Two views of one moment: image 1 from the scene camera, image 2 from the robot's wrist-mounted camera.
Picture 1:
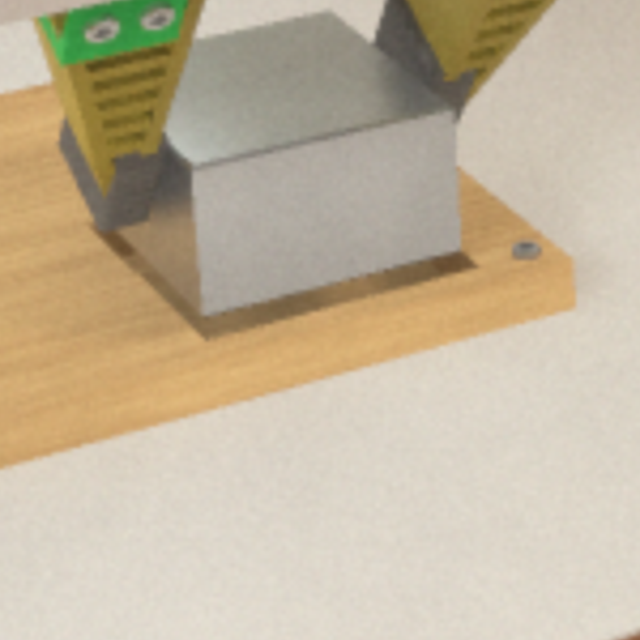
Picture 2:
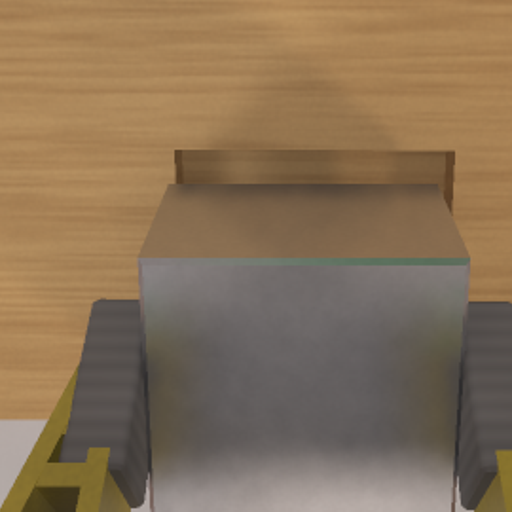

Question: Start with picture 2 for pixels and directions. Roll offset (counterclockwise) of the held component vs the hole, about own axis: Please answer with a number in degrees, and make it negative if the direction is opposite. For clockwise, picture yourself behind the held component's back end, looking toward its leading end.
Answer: 0
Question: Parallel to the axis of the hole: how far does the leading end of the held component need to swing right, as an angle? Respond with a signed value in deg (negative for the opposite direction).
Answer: 0
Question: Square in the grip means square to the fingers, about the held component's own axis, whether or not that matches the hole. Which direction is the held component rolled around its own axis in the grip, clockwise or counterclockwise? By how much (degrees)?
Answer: 0°
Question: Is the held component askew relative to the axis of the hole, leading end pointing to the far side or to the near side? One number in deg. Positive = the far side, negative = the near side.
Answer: 0
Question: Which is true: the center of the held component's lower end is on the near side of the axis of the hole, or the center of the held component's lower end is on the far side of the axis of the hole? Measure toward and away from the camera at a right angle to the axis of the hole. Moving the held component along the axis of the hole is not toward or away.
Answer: far side
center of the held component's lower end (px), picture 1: [275, 231]
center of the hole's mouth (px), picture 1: [282, 245]
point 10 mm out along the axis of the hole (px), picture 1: [277, 188]
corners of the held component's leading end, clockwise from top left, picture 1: [98, 211], [339, 153], [455, 252], [206, 317]
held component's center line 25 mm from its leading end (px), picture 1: [264, 86]
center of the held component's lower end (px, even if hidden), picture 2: [302, 302]
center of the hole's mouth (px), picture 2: [313, 277]
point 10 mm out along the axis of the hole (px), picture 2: [314, 309]
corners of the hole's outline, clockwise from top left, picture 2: [174, 149], [455, 150], [442, 395], [183, 394]
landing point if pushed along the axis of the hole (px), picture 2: [302, 289]
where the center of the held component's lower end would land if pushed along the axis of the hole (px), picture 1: [277, 254]
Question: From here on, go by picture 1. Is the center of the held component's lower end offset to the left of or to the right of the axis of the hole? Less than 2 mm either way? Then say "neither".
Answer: neither
